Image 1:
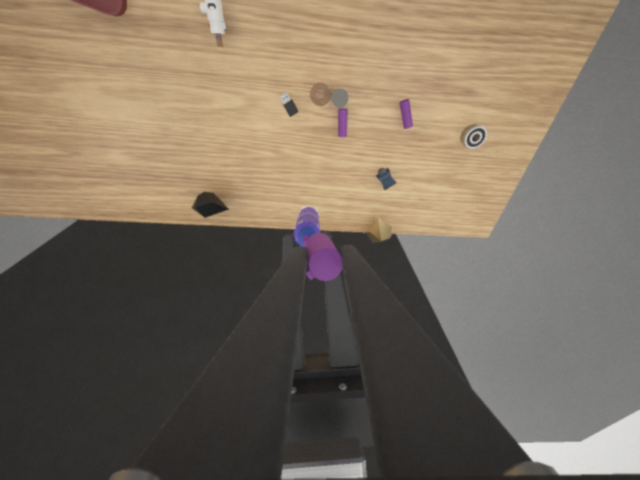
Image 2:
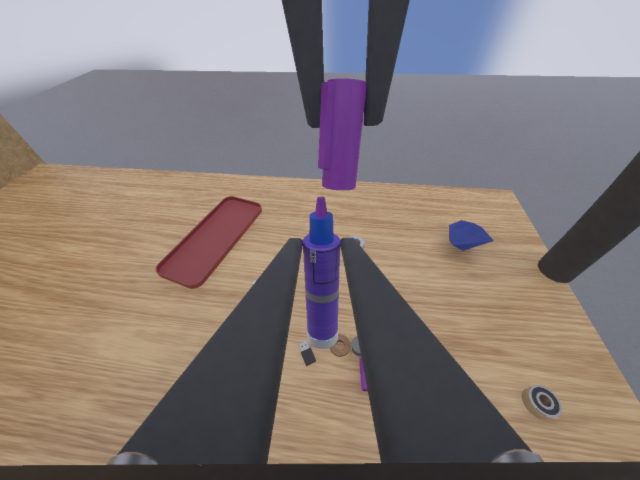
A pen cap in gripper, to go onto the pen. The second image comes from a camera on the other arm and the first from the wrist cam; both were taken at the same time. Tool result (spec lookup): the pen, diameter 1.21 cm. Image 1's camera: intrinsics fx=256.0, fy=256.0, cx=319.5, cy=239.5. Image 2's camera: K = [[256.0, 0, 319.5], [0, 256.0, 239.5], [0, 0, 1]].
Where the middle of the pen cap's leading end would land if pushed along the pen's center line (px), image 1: (318, 243)
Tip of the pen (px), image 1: (306, 244)
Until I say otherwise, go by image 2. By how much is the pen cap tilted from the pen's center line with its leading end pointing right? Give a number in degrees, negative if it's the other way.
-3
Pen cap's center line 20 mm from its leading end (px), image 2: (342, 137)
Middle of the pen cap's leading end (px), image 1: (319, 245)
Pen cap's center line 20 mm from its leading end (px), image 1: (322, 253)
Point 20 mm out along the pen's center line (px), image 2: (320, 150)
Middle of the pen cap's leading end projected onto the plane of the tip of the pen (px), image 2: (338, 197)
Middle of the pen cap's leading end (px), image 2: (338, 186)
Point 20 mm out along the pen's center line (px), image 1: (305, 255)
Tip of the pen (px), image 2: (321, 197)
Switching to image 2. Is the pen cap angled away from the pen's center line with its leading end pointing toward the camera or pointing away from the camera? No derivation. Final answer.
Toward
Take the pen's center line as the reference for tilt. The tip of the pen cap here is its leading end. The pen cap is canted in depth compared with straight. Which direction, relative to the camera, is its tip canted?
Toward the camera
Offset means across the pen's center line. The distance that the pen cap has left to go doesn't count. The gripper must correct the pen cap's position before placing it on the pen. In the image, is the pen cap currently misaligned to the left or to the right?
To the right
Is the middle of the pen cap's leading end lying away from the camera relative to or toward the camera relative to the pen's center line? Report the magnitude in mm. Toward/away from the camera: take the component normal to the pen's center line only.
0.4 mm away
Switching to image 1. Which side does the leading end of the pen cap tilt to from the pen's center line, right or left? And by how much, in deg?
3 degrees left
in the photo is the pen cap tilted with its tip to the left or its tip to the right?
left
